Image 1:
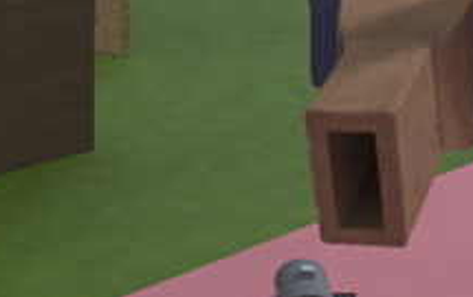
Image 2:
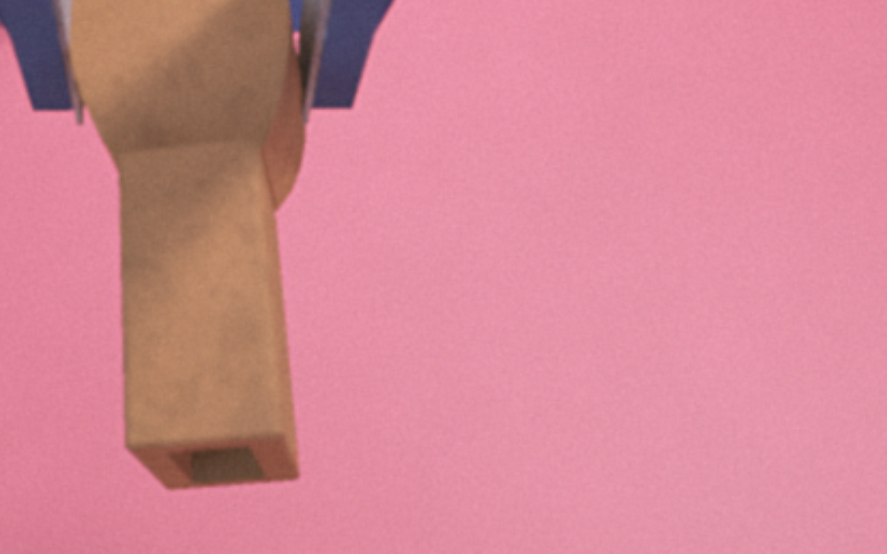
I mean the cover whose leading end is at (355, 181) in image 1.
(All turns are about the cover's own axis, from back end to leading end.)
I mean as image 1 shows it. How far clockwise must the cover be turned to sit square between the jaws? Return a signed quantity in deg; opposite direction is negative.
+8
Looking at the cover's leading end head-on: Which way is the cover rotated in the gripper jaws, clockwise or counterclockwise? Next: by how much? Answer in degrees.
Counterclockwise, 8 degrees
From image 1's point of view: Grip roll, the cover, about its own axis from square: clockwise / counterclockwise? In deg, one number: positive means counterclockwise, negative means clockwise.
+8
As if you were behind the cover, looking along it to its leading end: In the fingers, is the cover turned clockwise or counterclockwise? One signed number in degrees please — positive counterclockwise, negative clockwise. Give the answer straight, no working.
-8
